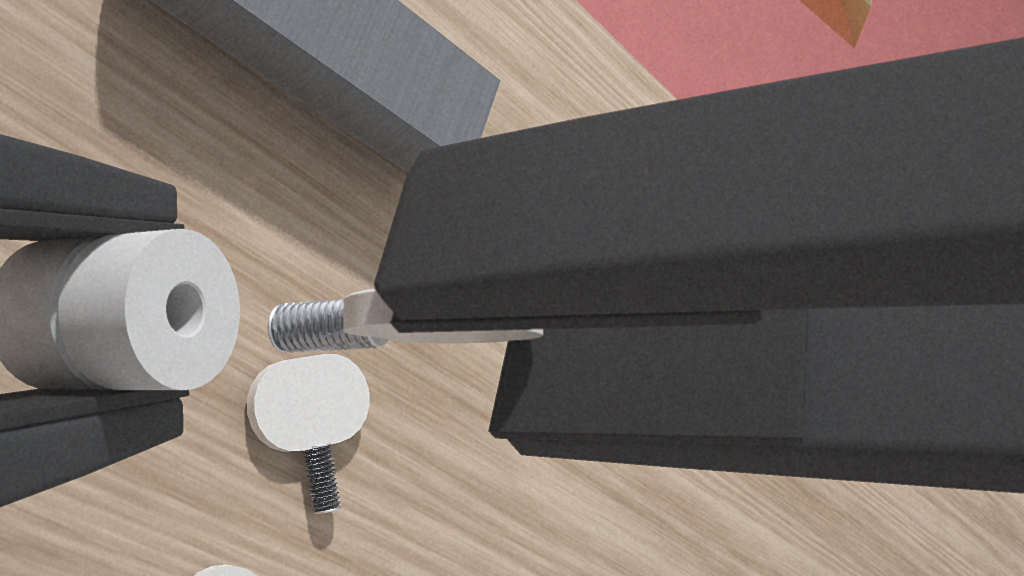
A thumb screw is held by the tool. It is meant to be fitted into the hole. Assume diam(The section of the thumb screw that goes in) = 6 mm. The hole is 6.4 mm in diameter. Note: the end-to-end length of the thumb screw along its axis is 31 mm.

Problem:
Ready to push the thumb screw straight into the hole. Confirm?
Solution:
Not yet. Shift the thumb screw 2.7 mm up in the image and 2.0 mm towards the camera. Then slide it straight in.

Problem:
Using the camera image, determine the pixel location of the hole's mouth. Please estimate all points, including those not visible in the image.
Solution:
(186, 309)

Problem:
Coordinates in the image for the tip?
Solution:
(281, 328)

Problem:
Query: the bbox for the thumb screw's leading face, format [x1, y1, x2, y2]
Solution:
[266, 304, 296, 352]

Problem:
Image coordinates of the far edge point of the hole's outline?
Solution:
(204, 308)

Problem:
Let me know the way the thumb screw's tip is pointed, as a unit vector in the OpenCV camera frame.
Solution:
[-0.92, 0.07, 0.39]

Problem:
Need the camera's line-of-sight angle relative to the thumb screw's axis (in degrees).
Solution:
54°

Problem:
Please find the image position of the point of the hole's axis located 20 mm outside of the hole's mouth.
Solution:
(322, 303)

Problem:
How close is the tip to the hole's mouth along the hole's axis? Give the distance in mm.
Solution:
12.6 mm

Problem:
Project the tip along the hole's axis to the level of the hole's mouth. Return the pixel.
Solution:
(199, 330)

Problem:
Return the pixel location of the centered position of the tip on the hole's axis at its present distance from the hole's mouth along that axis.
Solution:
(270, 305)
